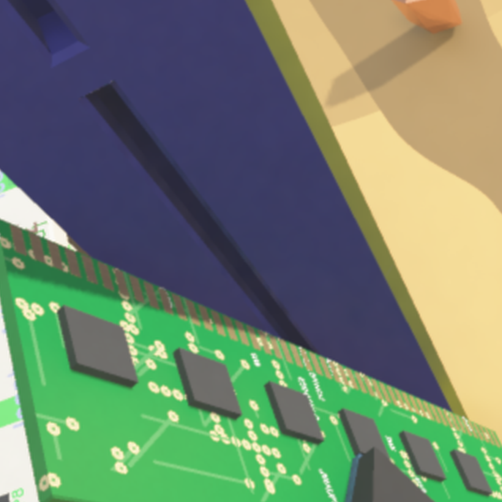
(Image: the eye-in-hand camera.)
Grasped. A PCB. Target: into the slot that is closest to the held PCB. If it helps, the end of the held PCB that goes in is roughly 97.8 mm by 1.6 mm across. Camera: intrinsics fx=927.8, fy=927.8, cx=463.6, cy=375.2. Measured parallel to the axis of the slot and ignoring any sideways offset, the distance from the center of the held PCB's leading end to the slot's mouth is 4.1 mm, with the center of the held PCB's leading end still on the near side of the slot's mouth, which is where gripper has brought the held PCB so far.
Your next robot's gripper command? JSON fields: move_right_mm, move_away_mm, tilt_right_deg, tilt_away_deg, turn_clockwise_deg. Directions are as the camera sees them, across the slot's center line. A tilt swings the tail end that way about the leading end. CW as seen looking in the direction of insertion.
{"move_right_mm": -2.2, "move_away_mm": -2.7, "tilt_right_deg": 4, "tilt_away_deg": 3, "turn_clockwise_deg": 21}
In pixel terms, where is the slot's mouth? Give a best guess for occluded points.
(289, 335)
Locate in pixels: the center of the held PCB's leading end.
(320, 360)
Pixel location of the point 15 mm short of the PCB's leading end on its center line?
(356, 450)
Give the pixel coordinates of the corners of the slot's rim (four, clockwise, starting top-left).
(97, 113), (121, 100), (383, 444), (371, 450)
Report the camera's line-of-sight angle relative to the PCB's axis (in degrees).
57 degrees
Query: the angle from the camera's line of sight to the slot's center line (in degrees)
58 degrees
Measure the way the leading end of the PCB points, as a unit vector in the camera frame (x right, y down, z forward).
[-0.39, -0.79, 0.48]
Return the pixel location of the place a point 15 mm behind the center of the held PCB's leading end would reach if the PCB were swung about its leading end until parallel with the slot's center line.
(364, 449)
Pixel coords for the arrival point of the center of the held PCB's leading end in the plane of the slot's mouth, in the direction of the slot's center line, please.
(308, 337)
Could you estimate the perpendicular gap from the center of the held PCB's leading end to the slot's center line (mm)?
3 mm
